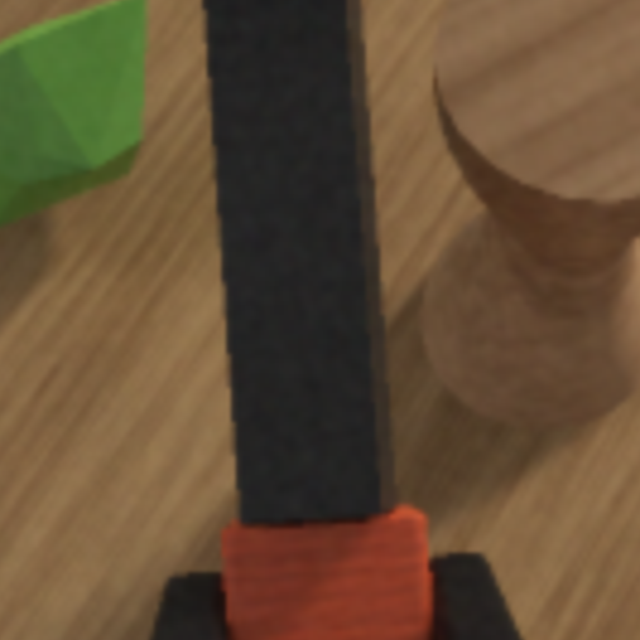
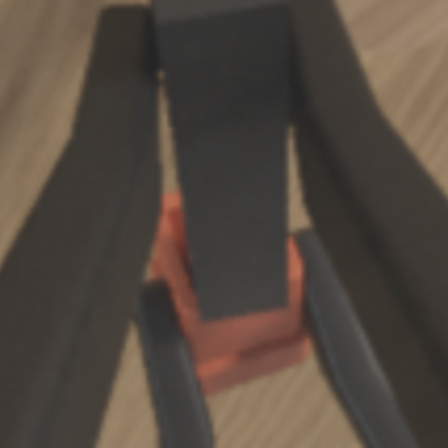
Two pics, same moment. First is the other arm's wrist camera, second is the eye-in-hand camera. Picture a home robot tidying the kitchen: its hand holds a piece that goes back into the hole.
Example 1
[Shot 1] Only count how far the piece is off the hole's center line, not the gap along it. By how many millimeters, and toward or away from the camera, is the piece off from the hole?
6.1 mm toward the camera.
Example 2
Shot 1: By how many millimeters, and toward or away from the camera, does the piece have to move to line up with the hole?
6.1 mm away from the camera.
